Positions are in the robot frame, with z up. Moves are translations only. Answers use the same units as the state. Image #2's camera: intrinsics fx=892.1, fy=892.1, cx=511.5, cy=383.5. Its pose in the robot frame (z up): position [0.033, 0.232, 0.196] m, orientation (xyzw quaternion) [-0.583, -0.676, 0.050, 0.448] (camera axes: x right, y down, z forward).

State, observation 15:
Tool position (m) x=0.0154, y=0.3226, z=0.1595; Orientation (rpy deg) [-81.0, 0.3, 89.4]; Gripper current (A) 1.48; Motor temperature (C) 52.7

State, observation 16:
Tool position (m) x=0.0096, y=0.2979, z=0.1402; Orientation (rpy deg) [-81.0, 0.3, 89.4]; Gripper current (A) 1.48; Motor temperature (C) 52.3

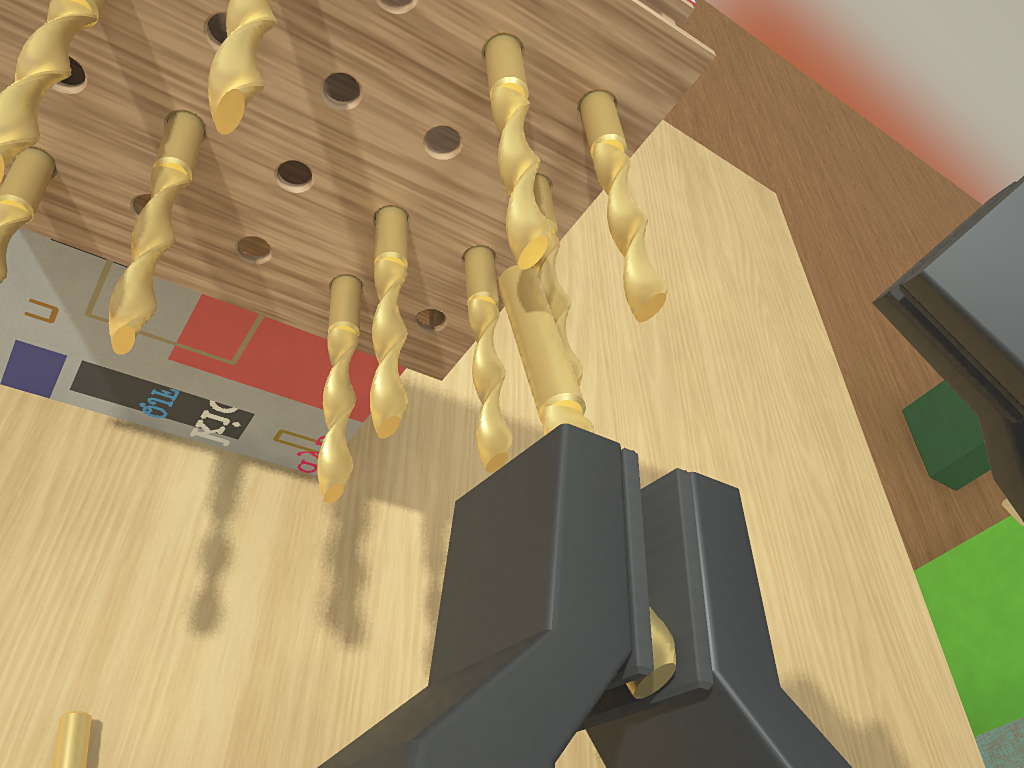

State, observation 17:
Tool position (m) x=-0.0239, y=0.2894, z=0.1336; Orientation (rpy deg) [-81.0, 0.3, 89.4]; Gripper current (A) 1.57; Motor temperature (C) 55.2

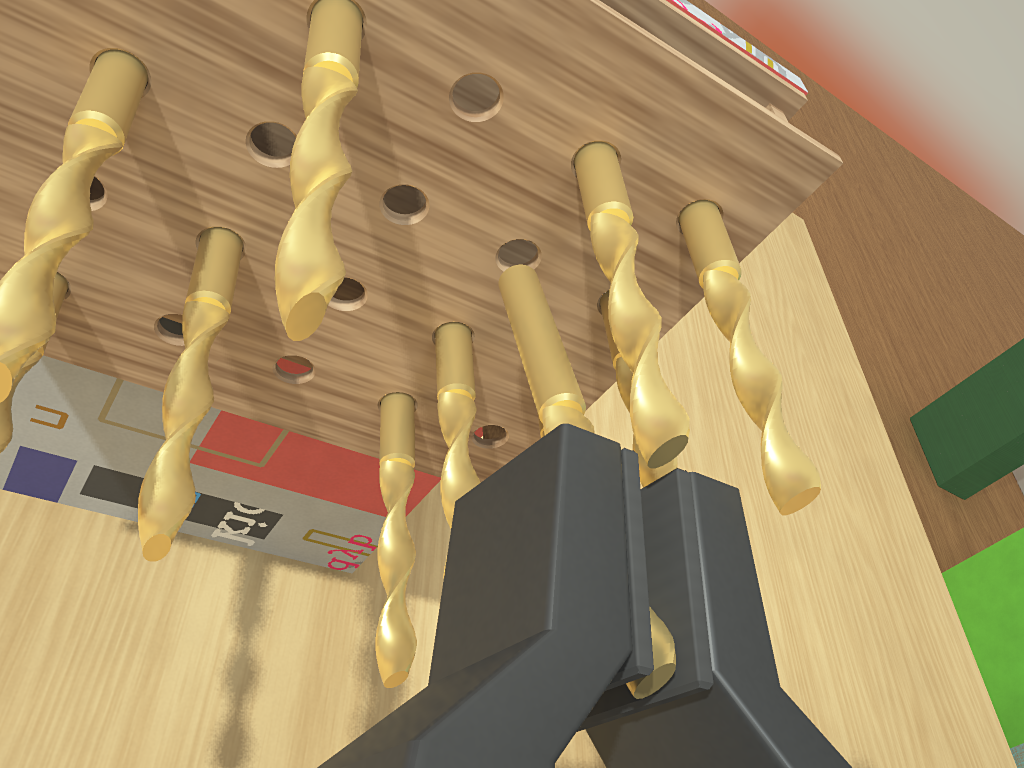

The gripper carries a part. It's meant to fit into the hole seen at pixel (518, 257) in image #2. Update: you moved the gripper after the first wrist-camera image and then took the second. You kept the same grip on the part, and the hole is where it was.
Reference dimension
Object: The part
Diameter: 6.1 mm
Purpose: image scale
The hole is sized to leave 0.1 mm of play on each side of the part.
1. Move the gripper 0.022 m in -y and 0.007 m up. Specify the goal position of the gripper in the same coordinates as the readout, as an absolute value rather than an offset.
x=-0.0239, y=0.2674, z=0.1406
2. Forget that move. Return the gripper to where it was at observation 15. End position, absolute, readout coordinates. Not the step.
x=0.0154, y=0.3226, z=0.1595
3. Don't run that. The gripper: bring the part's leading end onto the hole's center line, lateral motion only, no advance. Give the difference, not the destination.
x=0.0000, y=0.0002, z=0.0007
